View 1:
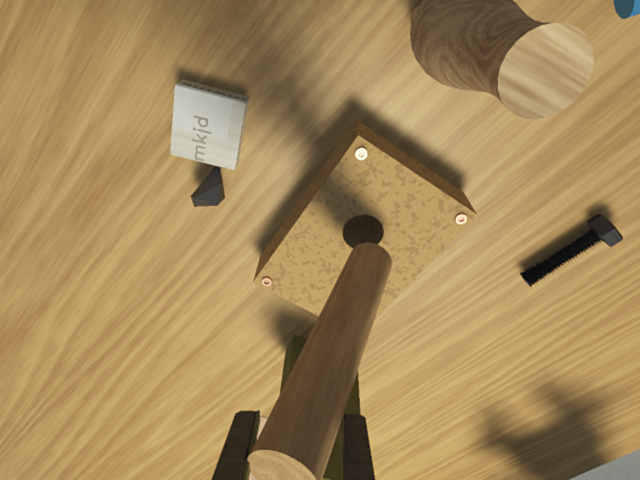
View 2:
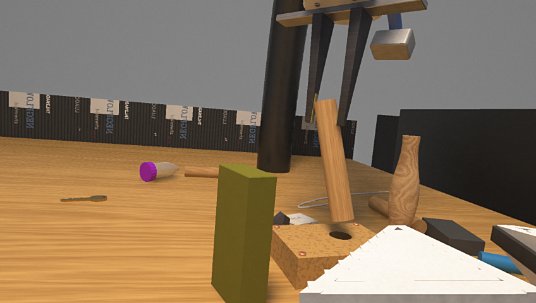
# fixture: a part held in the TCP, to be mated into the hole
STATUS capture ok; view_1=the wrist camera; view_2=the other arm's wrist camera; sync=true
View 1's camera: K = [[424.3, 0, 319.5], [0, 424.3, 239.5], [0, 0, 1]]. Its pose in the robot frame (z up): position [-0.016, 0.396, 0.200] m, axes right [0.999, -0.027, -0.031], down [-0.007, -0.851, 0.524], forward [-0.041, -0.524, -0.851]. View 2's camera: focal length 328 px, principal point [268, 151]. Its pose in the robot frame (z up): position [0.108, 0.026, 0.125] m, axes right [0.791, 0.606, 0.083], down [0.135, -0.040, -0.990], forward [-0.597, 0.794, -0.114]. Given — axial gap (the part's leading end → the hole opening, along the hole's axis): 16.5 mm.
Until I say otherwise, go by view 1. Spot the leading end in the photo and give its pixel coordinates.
[370, 261]
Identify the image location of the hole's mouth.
[363, 232]
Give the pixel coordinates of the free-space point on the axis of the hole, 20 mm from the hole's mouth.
[365, 255]
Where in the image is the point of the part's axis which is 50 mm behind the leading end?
[340, 335]
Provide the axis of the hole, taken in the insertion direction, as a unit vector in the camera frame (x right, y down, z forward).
[0.03, -0.52, 0.85]
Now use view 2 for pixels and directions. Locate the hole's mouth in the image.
[340, 235]
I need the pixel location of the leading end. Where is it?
[342, 219]
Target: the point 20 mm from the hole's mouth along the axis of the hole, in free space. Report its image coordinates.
[342, 213]
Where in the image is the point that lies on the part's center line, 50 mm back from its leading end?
[333, 162]
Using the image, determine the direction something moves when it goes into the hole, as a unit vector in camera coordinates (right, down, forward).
[-0.08, 0.99, 0.11]
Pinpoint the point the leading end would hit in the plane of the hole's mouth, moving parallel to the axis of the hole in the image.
[340, 237]
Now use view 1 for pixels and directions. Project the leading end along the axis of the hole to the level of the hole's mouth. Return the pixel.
[368, 242]
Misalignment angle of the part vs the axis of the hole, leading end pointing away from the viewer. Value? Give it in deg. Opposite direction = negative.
3
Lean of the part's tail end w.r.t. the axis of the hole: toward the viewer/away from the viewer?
toward
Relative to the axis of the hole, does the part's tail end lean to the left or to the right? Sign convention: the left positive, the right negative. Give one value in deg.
16
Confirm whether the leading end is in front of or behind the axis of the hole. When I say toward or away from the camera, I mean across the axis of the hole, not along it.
behind
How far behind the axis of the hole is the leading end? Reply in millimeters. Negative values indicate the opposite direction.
5.7
